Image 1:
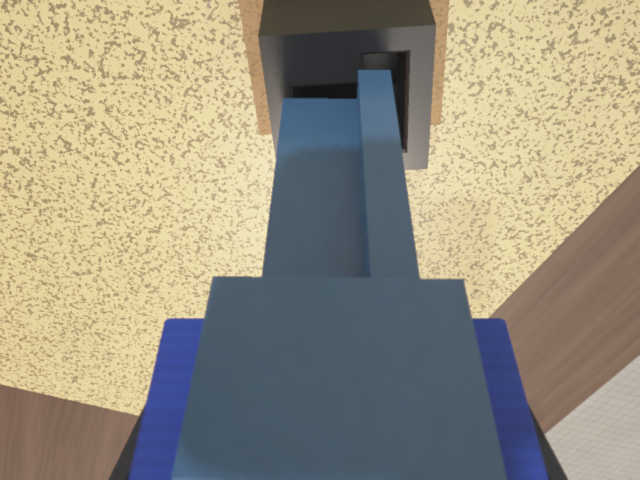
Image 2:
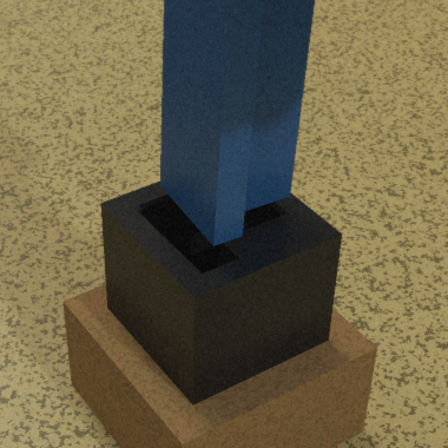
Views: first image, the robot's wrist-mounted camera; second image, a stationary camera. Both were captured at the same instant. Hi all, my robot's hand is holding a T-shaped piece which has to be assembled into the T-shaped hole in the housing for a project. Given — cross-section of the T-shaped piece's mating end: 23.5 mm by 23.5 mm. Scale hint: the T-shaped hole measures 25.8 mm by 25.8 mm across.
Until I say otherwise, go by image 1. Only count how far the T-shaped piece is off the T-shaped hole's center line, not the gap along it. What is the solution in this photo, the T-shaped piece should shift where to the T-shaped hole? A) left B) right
B

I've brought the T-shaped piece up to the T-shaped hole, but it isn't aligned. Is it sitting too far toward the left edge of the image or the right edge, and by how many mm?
The left edge, 3.5 mm

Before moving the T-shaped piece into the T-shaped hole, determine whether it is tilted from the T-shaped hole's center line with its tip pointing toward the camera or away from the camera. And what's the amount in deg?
2° away

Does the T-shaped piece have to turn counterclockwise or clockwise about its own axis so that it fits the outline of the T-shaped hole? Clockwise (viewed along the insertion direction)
Counterclockwise

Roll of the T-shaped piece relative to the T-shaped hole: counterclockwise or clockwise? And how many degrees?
4° clockwise

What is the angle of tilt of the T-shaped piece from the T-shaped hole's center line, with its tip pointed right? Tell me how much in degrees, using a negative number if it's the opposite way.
1
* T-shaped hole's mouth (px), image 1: [349, 108]
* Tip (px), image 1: [335, 116]
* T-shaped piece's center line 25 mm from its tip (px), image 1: [335, 180]
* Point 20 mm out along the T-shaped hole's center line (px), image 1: [353, 159]
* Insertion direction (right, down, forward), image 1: [0.00, -0.68, 0.73]
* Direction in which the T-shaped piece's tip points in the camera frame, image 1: [0.02, -0.66, 0.75]
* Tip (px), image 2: [232, 201]
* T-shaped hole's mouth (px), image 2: [218, 218]
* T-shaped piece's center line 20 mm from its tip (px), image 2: [238, 124]
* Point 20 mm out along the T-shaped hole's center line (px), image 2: [221, 141]
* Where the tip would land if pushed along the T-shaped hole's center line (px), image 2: [232, 213]
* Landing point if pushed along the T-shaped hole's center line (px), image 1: [334, 108]

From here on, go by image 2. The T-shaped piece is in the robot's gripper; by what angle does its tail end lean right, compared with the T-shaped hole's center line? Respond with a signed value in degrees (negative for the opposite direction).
2

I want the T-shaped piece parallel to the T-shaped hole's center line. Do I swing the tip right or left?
Right
